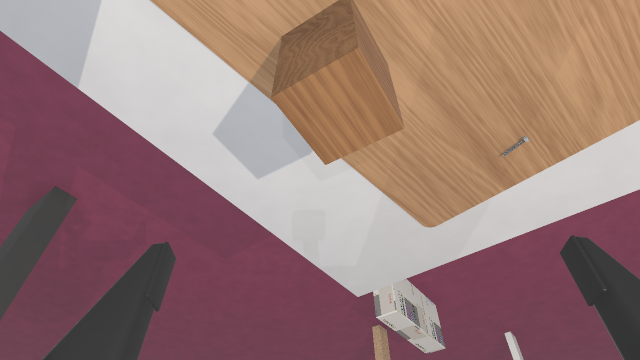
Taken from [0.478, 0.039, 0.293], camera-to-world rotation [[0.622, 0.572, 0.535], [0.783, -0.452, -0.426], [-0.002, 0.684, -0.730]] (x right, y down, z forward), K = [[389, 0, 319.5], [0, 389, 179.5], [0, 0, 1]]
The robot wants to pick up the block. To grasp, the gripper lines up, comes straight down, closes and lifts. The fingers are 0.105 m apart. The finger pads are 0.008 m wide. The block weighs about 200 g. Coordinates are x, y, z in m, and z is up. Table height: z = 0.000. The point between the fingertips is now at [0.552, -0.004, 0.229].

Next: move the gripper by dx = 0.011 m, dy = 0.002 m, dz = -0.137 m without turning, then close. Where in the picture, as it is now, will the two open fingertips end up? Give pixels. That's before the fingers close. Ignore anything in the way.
[262, 52] and [457, 47]

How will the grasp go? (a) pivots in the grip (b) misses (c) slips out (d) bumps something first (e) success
b

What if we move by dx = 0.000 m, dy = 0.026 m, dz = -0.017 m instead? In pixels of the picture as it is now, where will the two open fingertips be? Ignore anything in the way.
[248, 164] and [637, 156]

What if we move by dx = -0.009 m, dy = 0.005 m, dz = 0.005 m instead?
[149, 240] and [583, 233]
